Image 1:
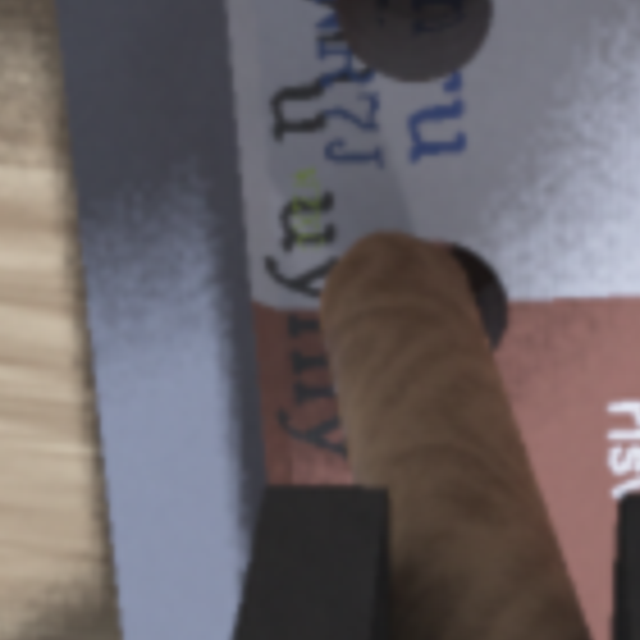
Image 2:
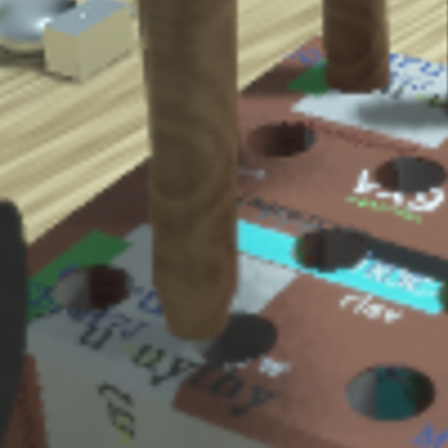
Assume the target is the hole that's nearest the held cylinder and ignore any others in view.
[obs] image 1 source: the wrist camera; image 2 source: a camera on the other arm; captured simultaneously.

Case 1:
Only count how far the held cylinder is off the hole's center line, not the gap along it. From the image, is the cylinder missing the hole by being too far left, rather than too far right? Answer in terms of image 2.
Yes
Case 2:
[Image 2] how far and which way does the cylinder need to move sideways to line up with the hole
3.7 mm right
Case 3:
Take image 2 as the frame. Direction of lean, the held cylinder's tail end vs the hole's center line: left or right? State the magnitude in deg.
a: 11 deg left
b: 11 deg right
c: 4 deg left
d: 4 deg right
d
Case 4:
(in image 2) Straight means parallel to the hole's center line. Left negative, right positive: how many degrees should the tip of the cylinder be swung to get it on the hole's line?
4°
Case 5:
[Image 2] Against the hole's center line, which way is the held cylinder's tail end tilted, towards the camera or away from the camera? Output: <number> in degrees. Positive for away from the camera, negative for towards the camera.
7
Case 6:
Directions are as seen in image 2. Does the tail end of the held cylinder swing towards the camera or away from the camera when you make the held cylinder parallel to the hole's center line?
Towards
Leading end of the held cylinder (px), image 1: (387, 277)
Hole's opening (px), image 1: (432, 310)
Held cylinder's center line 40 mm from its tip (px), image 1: (470, 576)
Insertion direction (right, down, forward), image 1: [0.01, -0.38, 0.93]
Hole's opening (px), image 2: (234, 337)
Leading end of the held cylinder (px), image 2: (196, 327)
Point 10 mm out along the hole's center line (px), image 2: (228, 254)
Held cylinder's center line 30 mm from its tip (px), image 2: (192, 42)
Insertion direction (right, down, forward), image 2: [0.02, 0.88, 0.48]
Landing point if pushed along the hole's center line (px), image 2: (197, 341)
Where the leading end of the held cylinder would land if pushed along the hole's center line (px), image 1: (388, 265)
